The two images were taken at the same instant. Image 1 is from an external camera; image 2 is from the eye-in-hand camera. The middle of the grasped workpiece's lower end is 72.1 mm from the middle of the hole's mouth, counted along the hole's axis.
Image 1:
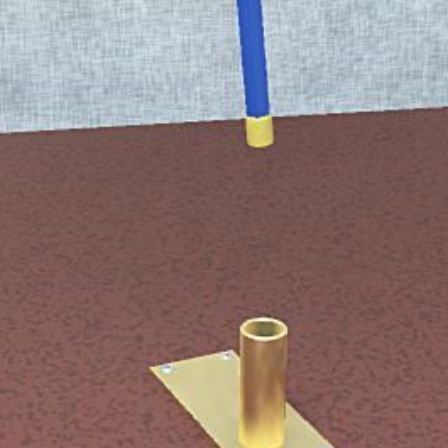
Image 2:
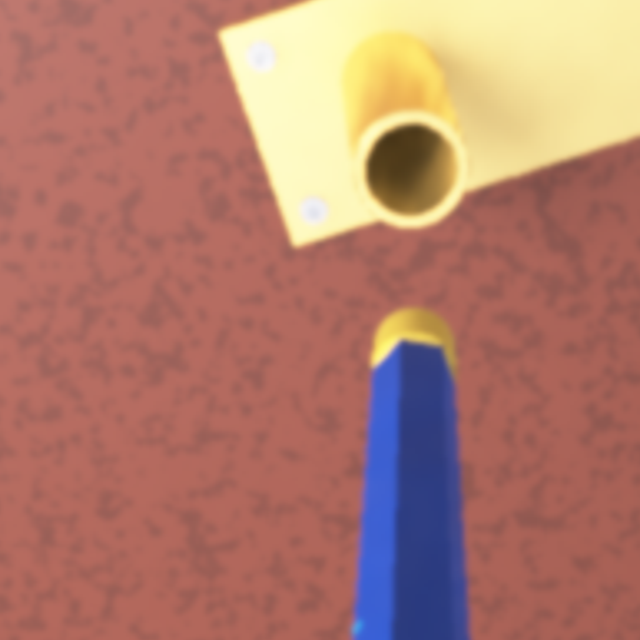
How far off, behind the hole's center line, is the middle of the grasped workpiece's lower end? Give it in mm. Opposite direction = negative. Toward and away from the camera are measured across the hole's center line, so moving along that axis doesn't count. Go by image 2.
-4.4
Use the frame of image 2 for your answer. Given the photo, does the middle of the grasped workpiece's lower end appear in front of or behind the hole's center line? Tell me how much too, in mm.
4.4 mm in front
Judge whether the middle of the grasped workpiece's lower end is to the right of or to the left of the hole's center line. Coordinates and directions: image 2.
Left
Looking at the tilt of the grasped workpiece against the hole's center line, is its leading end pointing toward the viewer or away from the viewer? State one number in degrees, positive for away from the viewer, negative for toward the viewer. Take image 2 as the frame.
7
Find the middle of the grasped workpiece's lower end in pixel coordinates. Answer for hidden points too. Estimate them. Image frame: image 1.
[260, 143]
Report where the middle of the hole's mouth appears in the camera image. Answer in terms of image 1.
[264, 327]
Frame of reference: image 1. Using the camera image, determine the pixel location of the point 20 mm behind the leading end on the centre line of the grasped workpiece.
[256, 89]
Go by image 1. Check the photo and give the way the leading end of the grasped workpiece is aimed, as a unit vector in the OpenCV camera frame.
[0.10, 0.91, 0.40]
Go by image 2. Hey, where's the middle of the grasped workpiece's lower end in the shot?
[414, 345]
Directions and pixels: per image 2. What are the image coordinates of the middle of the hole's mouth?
[411, 171]
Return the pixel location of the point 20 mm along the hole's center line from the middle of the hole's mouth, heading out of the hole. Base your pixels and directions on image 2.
[421, 217]
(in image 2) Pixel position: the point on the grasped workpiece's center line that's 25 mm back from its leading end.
[413, 418]
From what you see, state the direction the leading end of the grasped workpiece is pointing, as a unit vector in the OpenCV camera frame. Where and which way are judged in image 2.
[0.00, -0.49, 0.87]
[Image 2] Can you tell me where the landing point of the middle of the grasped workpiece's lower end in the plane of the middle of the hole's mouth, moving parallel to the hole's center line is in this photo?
[378, 147]
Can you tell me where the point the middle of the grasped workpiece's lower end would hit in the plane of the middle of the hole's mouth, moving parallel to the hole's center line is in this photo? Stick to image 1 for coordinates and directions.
[257, 334]
